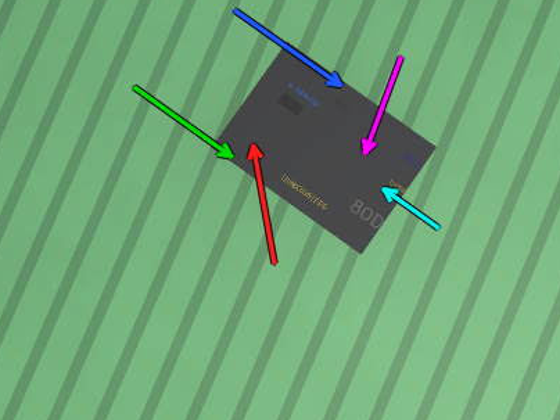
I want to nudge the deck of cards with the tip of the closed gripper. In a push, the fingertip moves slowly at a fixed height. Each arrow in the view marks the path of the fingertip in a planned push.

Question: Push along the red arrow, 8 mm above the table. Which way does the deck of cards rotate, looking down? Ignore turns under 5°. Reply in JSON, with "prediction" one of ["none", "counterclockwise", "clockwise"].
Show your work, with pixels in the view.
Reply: The push goes from (274, 262) to (253, 146).
In the view, it goes mostly up.
The center of mass is at (324, 146).
The push's line passes left of the center of mass.
Pushing up, left of the center of mass, turns it clockwise.
Answer: {"prediction": "clockwise"}
